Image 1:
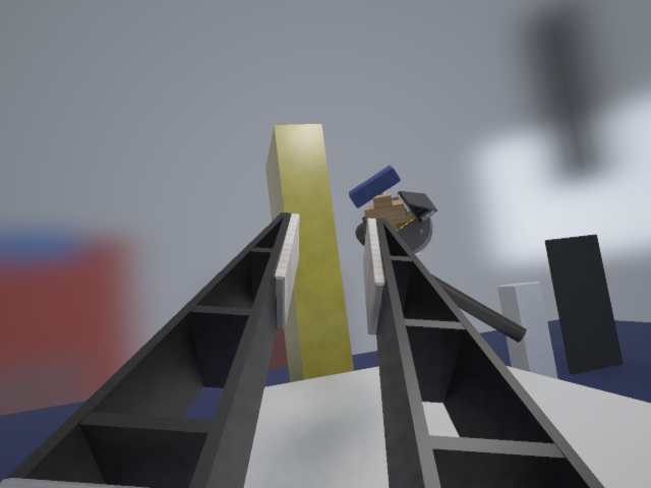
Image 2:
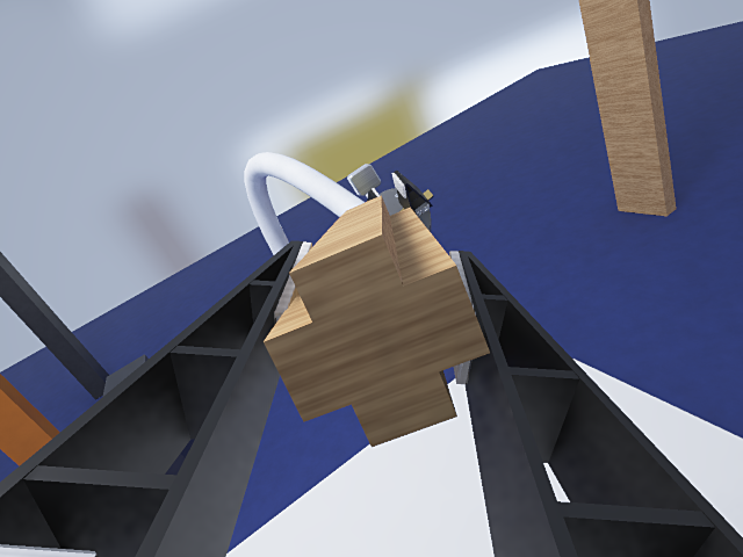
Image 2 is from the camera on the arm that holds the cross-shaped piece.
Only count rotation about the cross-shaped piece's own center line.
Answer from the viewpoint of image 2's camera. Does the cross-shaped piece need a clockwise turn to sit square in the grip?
yes

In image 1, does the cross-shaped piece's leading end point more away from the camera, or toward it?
toward

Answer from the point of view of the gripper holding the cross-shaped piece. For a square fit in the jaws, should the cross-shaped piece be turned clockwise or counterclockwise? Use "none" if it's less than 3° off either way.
clockwise
